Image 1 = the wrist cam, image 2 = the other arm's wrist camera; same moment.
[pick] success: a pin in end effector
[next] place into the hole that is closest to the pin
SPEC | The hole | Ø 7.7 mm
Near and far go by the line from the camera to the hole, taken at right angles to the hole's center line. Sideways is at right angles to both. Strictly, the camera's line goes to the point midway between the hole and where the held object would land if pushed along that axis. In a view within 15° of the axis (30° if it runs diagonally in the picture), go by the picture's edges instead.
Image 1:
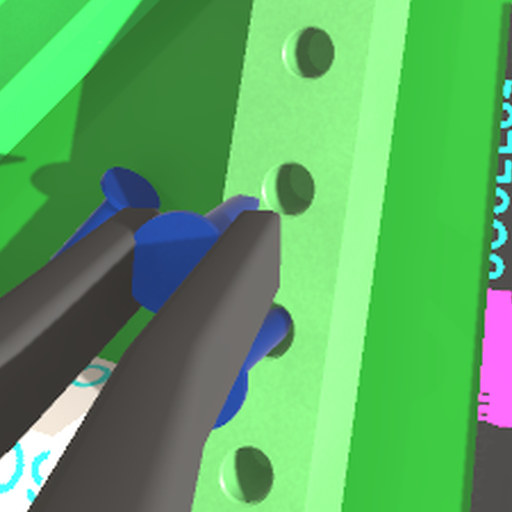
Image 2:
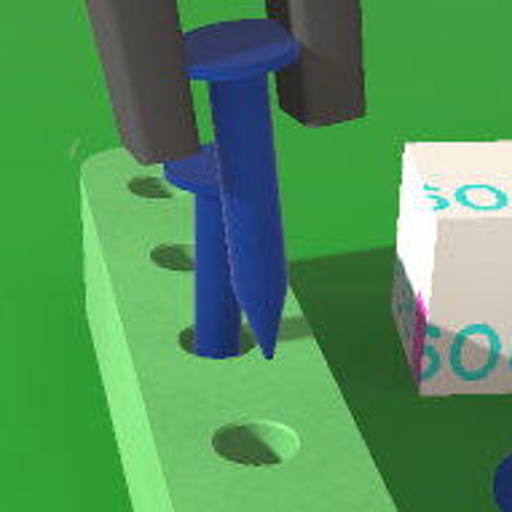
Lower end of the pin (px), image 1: [256, 200]
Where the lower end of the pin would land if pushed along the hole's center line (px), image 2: [266, 441]
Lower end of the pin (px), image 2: [269, 358]
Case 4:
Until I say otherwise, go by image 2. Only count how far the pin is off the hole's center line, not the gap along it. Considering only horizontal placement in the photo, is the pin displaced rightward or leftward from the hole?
It's displaced rightward.
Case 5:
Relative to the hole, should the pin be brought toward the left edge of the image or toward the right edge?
It should be brought toward the left edge.
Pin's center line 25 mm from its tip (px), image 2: [239, 92]
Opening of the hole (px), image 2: [255, 441]
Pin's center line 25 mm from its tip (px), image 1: [188, 252]
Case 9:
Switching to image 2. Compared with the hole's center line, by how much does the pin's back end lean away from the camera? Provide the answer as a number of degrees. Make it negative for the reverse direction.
-1
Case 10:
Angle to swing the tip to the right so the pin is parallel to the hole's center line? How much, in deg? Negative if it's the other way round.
-7
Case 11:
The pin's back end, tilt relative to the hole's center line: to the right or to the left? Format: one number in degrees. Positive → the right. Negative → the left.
-7
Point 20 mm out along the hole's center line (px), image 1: [226, 221]
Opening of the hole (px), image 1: [288, 189]
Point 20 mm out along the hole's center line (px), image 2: [261, 245]
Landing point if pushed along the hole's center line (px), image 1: [282, 187]
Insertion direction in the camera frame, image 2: [0.00, 0.80, 0.60]
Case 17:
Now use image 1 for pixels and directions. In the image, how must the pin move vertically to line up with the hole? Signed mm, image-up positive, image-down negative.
-1 mm
